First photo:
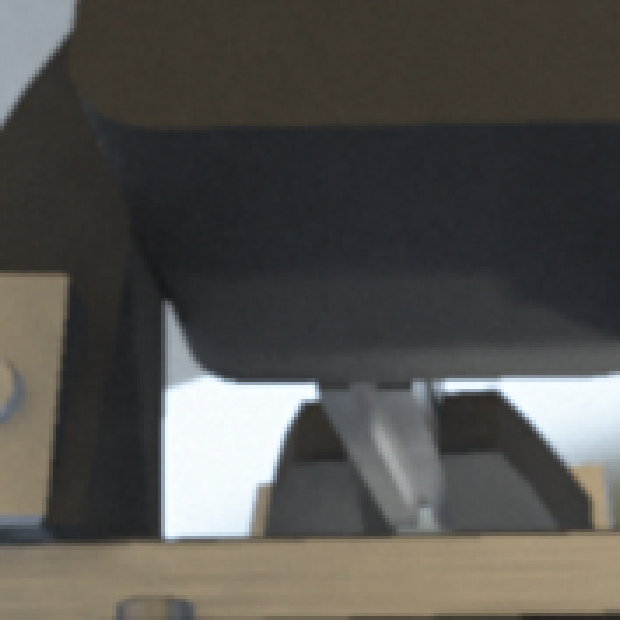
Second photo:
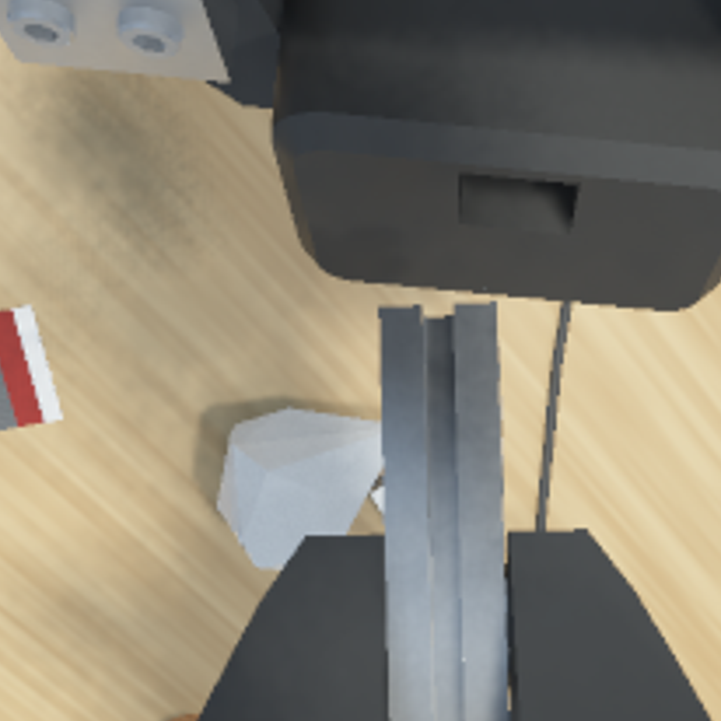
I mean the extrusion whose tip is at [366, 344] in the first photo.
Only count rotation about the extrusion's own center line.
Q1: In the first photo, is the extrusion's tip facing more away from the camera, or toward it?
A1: toward
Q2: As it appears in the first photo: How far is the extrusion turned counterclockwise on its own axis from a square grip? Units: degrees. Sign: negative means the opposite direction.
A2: -4
